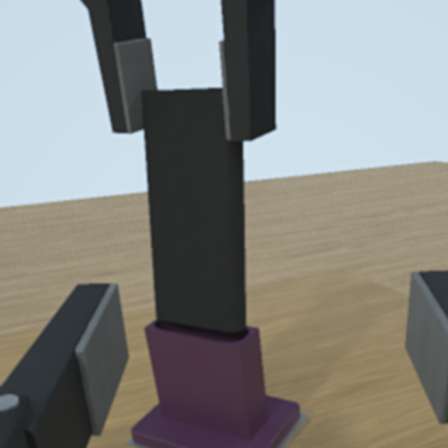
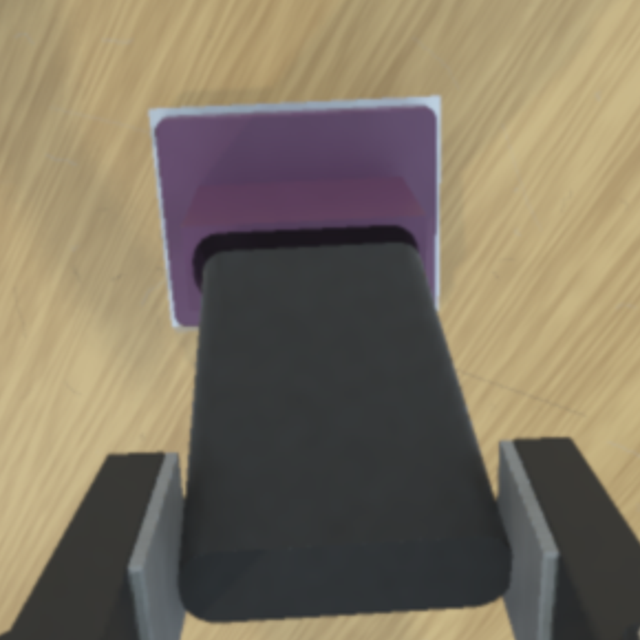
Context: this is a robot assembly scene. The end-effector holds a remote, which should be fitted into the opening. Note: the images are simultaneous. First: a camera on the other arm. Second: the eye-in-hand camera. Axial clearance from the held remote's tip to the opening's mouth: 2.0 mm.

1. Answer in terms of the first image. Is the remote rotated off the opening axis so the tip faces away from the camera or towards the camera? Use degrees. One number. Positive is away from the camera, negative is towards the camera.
-9
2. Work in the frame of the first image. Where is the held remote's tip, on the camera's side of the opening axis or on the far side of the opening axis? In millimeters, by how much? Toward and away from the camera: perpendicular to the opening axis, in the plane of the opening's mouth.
Far side, 2.5 mm
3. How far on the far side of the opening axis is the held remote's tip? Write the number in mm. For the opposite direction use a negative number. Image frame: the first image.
2.5
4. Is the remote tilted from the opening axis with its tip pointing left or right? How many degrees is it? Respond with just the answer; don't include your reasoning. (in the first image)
Left, 6 deg
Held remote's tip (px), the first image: [200, 321]
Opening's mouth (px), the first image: [200, 327]
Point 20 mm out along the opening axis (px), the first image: [194, 288]
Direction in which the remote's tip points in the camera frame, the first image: [0.01, 0.95, 0.32]
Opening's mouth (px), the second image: [306, 264]
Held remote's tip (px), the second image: [313, 276]
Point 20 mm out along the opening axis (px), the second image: [308, 288]
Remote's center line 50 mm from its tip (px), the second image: [326, 396]
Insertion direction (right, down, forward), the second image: [-0.04, -0.46, 0.89]
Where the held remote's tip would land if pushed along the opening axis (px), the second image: [312, 273]
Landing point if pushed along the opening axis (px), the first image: [200, 325]
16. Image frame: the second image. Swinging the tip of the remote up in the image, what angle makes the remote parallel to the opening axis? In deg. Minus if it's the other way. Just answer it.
-11
